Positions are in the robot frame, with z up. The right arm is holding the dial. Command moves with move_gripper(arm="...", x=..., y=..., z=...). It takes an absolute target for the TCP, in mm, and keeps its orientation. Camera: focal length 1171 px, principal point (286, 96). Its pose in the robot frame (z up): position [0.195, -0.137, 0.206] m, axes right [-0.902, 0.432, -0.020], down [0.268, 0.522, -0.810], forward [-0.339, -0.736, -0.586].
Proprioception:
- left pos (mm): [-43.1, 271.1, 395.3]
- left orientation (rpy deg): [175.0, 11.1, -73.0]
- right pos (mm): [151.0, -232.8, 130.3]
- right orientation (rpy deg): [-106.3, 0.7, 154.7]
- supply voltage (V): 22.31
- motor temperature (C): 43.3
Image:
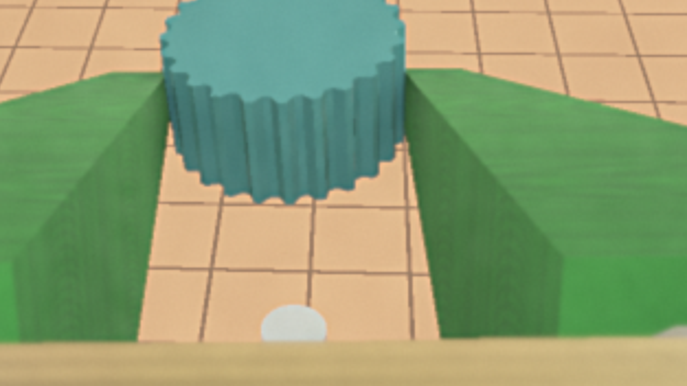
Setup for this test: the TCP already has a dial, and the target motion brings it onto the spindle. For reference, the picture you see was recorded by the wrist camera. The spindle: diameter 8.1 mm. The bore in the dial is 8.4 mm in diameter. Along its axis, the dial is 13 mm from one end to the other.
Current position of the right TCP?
[151.0, -232.8, 130.3]

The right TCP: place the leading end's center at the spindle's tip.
move_gripper(arm="right", x=152.5, y=-229.6, z=101.7)
